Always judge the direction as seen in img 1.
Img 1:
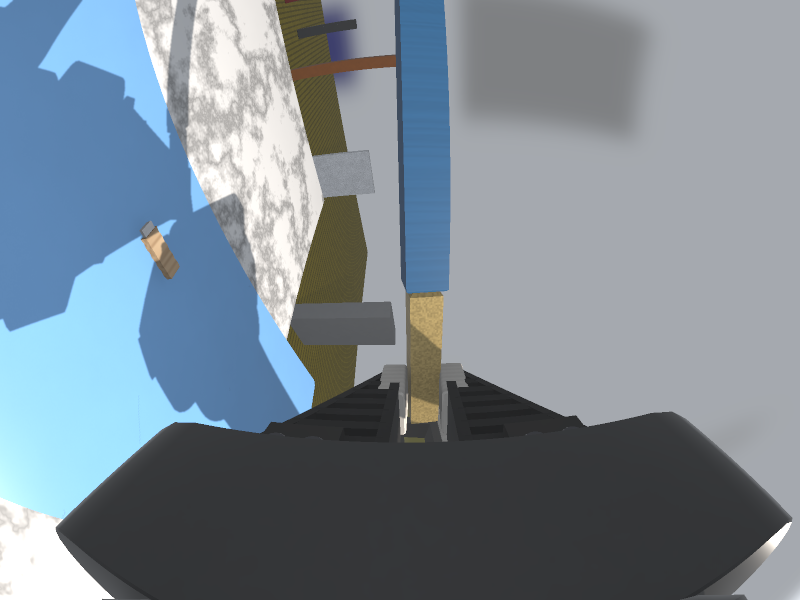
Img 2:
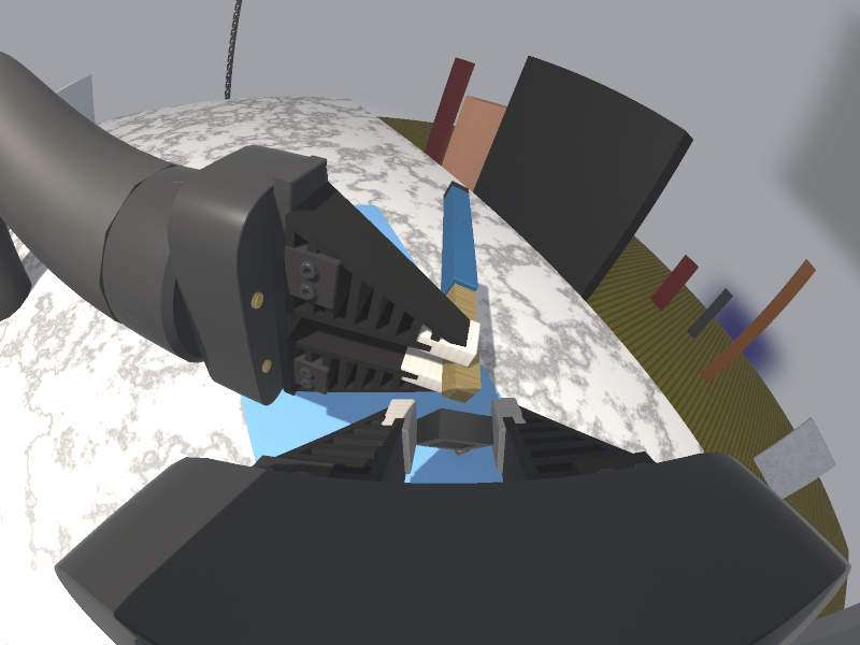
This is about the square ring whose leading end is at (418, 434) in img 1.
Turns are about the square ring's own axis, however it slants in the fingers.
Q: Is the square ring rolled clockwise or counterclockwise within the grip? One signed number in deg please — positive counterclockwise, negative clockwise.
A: 28
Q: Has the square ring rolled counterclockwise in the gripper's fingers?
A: yes
